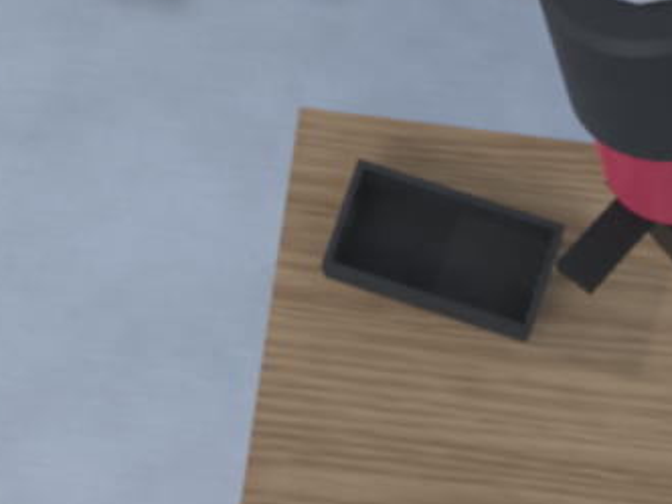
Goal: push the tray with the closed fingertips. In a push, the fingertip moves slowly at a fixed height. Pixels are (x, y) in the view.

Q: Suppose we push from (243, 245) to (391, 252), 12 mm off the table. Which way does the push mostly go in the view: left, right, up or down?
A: right

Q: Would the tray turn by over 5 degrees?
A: No
